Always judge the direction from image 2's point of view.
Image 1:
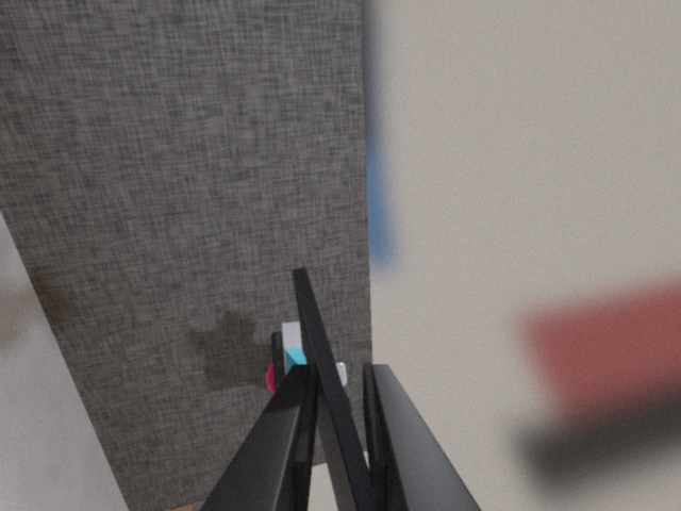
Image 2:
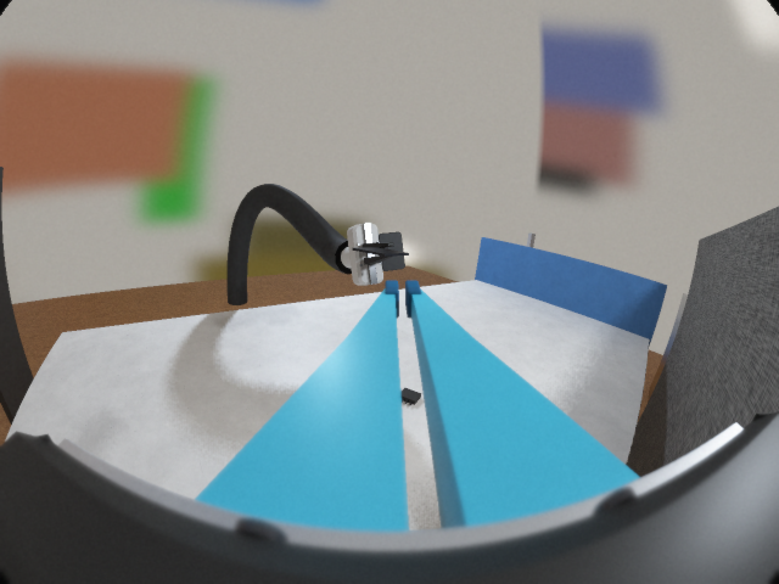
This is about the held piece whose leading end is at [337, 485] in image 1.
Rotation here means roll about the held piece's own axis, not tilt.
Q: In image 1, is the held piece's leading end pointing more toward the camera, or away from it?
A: away
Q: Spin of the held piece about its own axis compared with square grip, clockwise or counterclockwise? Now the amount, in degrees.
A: clockwise, 16 degrees
